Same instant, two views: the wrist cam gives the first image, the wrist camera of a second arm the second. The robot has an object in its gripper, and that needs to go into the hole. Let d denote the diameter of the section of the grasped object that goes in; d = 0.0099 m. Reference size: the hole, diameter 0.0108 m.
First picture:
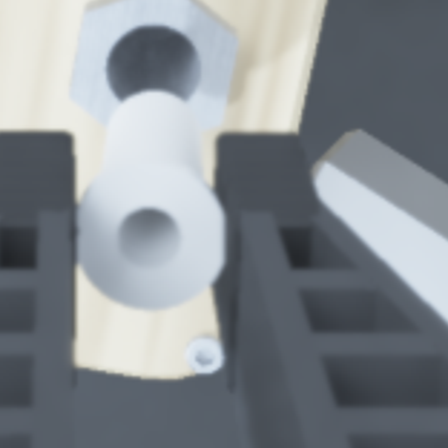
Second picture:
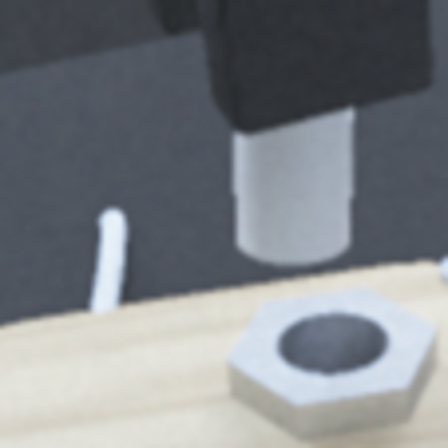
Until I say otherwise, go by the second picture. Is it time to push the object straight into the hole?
No. Tilt the object's tail end 4° to the left and 4° toward the viewer, pivoting on its tip. Shift the object 3.0 mm to the right and 0.9 mm away from the viewer. Then slide it straight in.
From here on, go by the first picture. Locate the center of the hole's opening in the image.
(153,69)
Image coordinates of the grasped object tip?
(154,137)
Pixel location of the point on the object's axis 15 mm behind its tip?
(151,187)
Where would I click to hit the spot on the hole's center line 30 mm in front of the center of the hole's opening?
(161,182)
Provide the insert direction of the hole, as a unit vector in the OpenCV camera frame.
[0.01, -0.20, 0.98]
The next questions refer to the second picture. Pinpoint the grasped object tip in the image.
(293,239)
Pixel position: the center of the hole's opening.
(332,342)
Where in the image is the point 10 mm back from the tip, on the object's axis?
(293,135)
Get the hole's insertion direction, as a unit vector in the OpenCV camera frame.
[-0.01, 0.79, 0.62]
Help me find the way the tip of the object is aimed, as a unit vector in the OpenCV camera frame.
[-0.07, 0.83, 0.56]
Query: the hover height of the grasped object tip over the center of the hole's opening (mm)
12.0
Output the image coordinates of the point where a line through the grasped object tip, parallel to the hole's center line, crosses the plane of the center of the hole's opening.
(301,350)
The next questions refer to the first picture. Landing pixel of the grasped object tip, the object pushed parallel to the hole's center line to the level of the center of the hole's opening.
(151,96)
